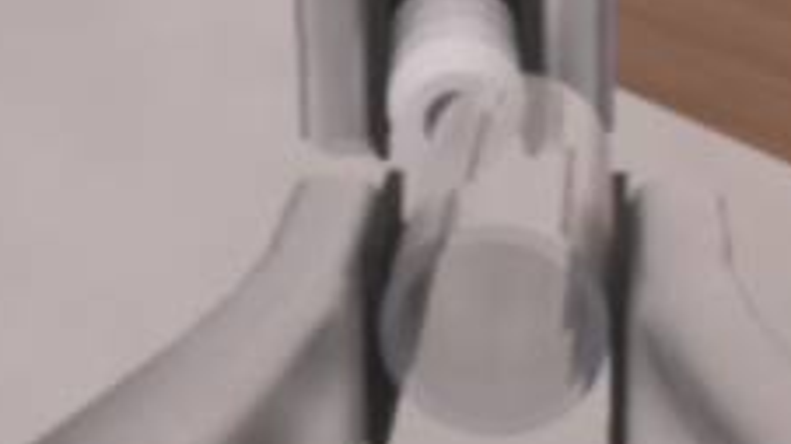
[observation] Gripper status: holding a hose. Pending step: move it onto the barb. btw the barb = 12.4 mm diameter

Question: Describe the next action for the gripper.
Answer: Tilt the hose's tail end 5° to the right and 5° away from the viewer, pivoting on its leading end. Shift the hose 4.9 mm to the left. Then guide it straight on.
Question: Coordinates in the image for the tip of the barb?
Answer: (458, 123)
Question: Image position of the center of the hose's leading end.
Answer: (520, 161)
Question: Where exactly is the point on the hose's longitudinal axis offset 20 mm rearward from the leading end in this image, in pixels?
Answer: (508, 241)
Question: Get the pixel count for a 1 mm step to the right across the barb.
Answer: 11.5
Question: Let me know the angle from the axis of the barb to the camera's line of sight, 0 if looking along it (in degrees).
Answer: 21
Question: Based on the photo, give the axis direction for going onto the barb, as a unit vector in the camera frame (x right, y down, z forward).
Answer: [-0.07, -0.40, 0.91]
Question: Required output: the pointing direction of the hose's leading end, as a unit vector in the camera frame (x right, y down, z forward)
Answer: [0.02, -0.32, 0.95]
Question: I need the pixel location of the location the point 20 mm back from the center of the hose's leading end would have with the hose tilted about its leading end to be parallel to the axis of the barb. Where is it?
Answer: (533, 263)
